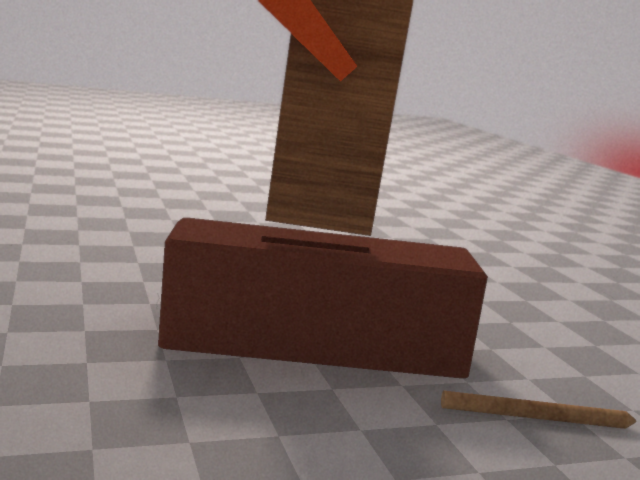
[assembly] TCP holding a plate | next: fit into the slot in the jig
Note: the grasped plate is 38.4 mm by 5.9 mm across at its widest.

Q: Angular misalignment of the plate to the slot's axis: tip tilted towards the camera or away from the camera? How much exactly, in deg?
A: away, 1°
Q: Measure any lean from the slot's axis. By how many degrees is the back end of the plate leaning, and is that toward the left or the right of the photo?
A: 2°, toward the right.
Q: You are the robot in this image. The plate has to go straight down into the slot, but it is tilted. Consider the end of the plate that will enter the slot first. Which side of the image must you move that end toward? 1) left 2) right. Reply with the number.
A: 2
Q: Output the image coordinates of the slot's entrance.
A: [316, 244]
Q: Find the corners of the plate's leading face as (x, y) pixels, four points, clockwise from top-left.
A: [266, 216], [369, 231], [371, 236], [264, 220]
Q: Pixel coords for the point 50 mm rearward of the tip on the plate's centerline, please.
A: [340, 87]
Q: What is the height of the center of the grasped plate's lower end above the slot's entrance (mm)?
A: 6.9 mm
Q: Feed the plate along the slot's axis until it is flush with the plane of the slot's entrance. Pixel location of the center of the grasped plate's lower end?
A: [315, 244]
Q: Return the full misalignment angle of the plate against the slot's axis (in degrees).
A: 2°
